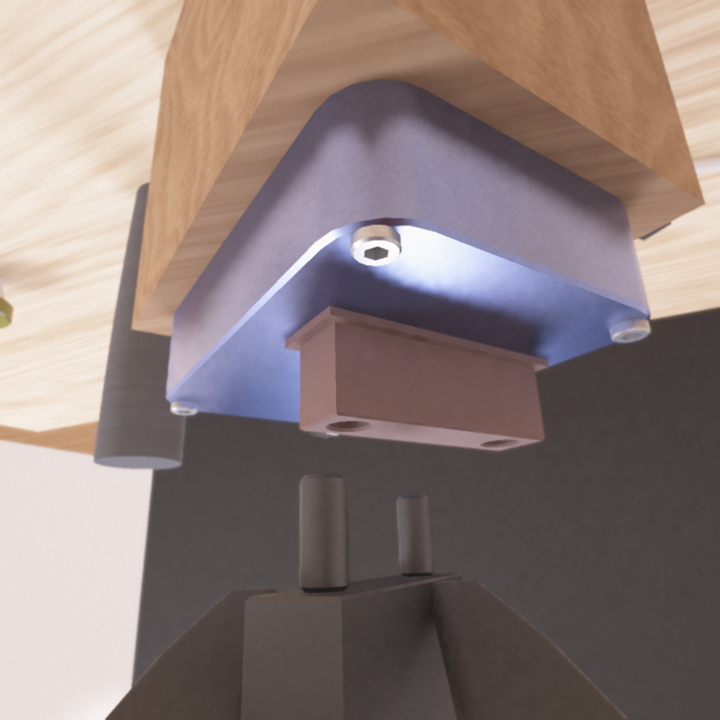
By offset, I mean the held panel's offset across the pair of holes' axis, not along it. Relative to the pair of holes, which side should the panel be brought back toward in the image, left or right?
Right

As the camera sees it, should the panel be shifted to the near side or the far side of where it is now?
the far side

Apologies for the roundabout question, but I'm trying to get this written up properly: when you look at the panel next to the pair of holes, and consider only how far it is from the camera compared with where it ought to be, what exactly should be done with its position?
Move it farther from the camera

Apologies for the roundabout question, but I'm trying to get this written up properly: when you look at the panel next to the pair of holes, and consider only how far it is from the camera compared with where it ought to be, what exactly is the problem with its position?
It's too close to the camera
